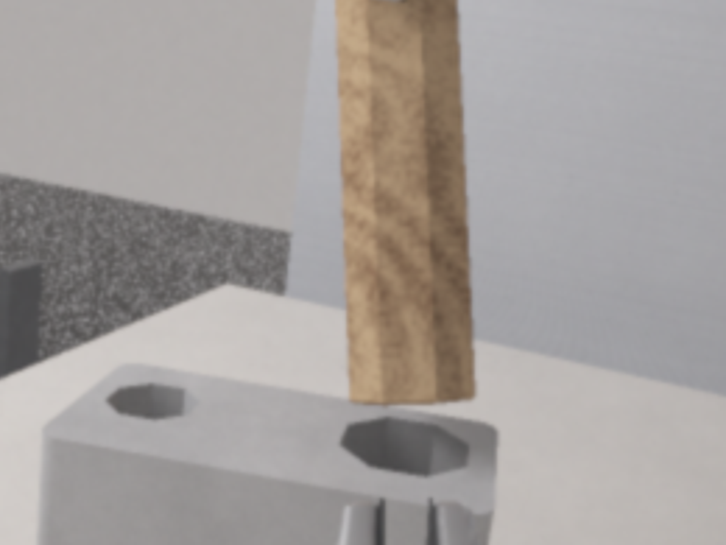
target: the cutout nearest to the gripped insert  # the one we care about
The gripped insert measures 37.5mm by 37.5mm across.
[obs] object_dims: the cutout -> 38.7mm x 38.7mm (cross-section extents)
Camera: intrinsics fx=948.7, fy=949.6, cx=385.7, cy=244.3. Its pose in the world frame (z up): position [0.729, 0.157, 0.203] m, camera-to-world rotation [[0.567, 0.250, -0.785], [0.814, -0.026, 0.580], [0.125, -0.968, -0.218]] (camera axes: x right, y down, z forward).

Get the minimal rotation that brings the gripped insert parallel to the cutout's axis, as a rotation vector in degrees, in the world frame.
[2, 19, 0]
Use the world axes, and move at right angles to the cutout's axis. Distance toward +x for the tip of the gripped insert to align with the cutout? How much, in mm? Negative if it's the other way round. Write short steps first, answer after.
Move to the right ≈ -0.7 mm, along [0.64, 0.77, 0.00]
Move away from the viewer ≈ -2.9 mm, along [-0.77, 0.64, 0.00]
x: -0.7 × 0.64 + -2.9 × -0.77 = 1.8 mm
Answer: 1.8
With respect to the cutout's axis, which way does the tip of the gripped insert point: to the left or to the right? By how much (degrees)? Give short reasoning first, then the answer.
Tip at (413, 400)
50 mm back along its center line: (407, 235)
If it were straight, that would be at (436, 240)
The difference has a component of 30.1 px to the left
At about 3.34 px/mm, that's 30.1 / 3.34 = 9.0 mm
Its upper end leans asin(9.0 / 50) = 10° that way, so its tip points to the right
Answer: Right, 10°
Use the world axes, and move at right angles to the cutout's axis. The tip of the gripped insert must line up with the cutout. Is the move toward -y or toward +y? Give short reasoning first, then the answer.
Move to the right ≈ -0.7 mm, along [0.64, 0.77, 0.00]
Move away from the viewer ≈ -2.9 mm, along [-0.77, 0.64, 0.00]
y: -0.7 × 0.77 + -2.9 × 0.64 = -2.4 mm
Answer: -y
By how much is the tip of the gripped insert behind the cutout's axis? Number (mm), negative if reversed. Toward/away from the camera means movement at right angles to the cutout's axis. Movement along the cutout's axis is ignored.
2.9
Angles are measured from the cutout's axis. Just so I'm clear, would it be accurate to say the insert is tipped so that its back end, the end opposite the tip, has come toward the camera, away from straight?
No
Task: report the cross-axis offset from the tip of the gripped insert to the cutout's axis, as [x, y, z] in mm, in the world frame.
[1.8, -2.3, 0.0]
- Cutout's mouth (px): (405, 444)
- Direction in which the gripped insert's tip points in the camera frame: [0.04, 1.00, -0.08]
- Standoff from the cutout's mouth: 13.6 mm
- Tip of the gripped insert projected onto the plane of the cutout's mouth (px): (408, 441)
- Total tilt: 20°
